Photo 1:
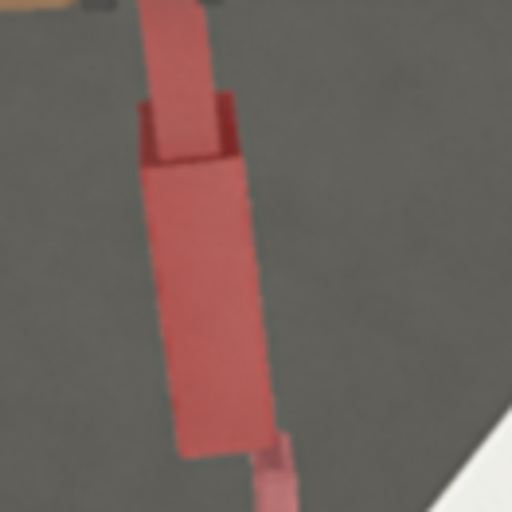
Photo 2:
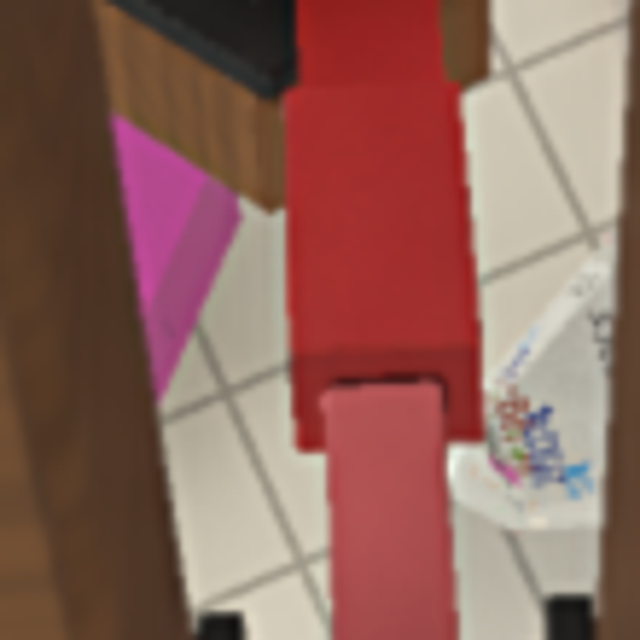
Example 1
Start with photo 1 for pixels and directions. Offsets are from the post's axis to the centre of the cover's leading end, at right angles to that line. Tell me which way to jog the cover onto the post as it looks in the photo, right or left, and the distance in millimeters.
Right, 3 millimeters
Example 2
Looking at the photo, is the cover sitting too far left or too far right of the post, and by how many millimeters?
Too far left, 3 mm
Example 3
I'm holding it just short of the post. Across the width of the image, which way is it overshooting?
To the left.
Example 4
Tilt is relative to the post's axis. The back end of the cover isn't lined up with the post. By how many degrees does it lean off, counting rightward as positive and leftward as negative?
-2.3°
